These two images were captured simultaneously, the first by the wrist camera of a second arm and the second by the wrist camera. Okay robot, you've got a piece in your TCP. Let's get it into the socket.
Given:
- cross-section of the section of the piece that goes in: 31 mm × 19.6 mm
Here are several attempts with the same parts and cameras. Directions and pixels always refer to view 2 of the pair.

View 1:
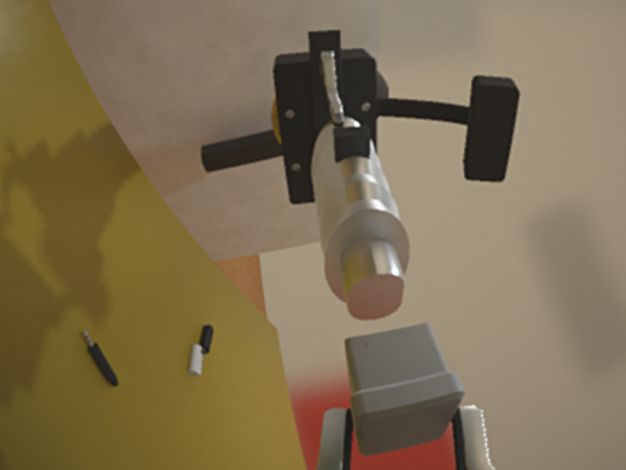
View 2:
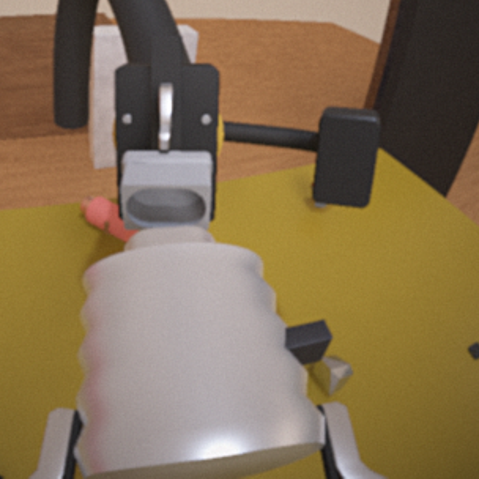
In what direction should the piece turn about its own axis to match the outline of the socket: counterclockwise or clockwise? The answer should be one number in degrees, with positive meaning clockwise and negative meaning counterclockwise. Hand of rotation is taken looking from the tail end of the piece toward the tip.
0

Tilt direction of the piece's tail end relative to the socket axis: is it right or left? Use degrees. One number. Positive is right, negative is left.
7

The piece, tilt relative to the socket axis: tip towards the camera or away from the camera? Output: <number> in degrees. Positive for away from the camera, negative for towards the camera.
1

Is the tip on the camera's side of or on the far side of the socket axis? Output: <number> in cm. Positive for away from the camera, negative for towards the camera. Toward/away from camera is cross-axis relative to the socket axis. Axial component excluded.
-0.22

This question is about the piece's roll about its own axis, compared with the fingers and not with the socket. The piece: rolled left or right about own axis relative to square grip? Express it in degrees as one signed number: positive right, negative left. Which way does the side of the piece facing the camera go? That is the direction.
0

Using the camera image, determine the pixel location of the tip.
(169, 246)

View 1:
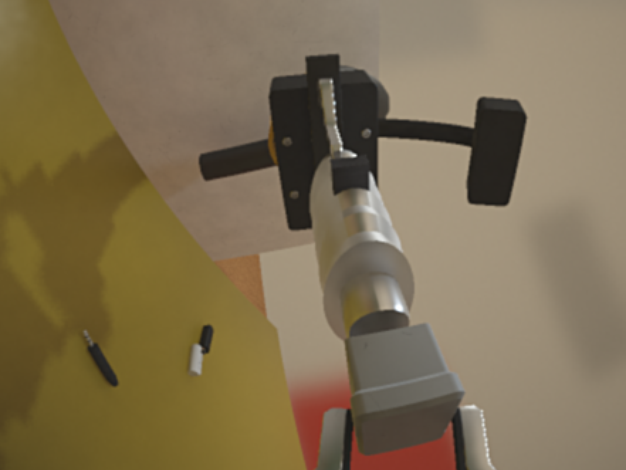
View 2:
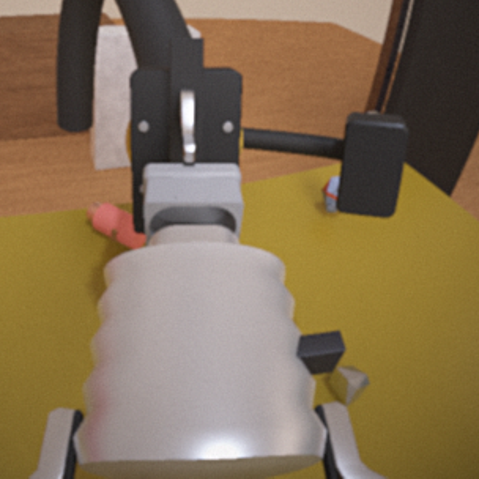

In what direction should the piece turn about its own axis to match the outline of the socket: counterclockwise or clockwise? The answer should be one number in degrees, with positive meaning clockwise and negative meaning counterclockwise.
0

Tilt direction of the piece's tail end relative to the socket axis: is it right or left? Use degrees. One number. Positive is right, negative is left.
0

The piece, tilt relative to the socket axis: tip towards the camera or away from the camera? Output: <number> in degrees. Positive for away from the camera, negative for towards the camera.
0

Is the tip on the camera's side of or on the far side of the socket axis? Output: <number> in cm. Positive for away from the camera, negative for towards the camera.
0.00

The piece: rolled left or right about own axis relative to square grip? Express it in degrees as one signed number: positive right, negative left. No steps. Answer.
0

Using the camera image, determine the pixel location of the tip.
(193, 245)

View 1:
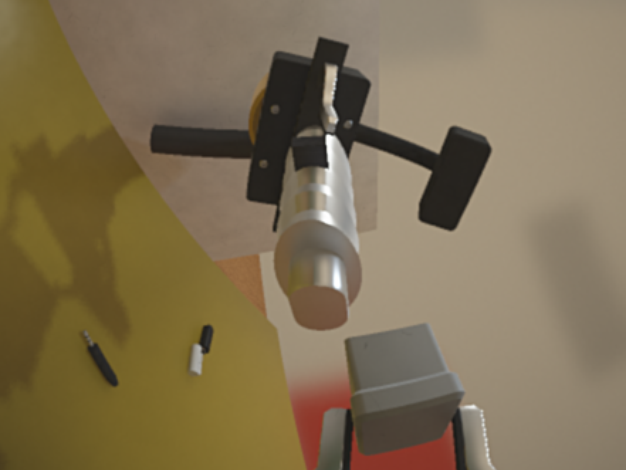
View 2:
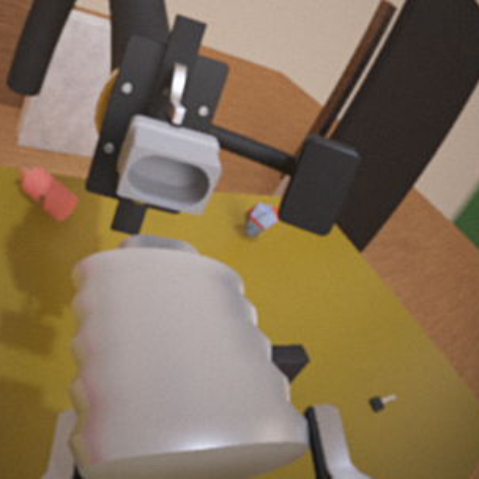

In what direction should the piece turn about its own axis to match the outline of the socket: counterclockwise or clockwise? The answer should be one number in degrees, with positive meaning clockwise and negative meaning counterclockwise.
-1

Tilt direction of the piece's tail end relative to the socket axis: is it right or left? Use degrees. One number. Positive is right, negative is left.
7

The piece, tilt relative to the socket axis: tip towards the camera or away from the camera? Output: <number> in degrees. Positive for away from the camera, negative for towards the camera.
4

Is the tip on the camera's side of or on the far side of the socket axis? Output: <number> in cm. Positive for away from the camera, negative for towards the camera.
1.62

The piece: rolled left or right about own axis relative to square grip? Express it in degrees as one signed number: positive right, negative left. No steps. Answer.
19

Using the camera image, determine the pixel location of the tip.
(155, 257)

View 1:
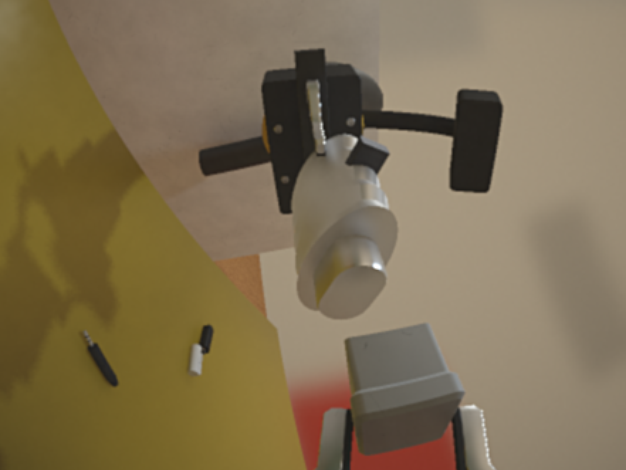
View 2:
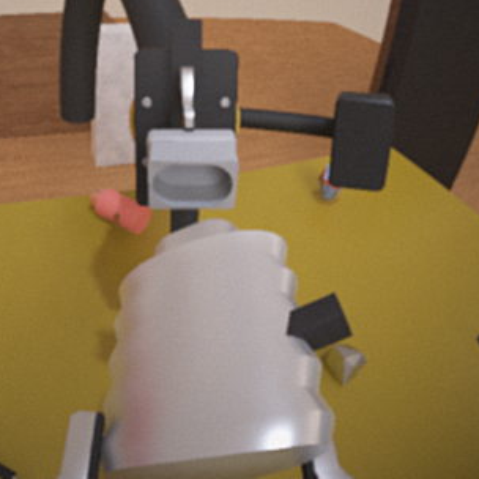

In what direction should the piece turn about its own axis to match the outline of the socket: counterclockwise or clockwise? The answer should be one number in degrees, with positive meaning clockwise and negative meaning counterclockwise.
30

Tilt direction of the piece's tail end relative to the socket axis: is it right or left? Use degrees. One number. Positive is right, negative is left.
0

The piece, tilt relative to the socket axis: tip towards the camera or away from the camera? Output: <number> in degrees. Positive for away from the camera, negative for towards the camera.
0

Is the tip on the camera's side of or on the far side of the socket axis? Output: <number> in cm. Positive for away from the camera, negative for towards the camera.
0.54

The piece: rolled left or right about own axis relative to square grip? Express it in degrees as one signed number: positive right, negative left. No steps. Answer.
-30

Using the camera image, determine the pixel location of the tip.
(198, 245)
